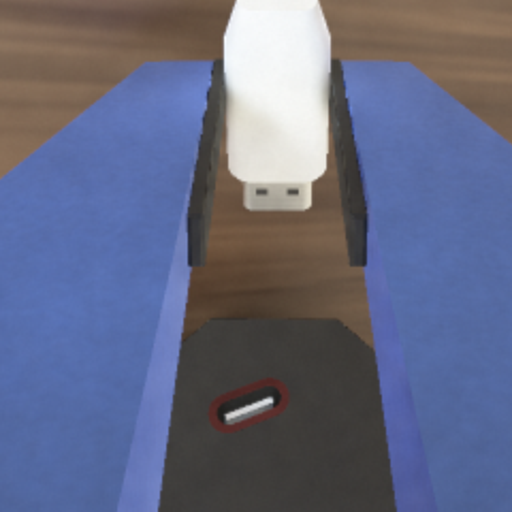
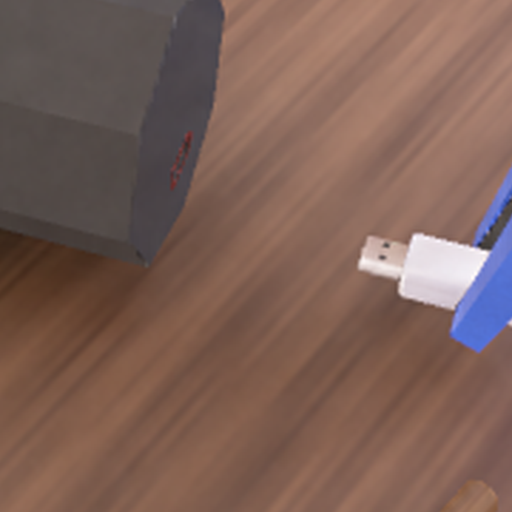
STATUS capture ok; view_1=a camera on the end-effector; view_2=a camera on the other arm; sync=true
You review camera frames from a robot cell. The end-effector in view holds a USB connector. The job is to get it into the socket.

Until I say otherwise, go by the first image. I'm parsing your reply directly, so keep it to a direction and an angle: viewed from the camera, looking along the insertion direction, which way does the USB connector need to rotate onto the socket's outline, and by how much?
counterclockwise 22°
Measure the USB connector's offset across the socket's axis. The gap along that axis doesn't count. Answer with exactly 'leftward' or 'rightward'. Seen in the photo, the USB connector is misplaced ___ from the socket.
rightward
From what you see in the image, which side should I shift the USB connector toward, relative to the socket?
The left
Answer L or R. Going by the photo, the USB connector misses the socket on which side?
R
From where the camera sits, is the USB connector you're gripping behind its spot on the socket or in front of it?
Behind
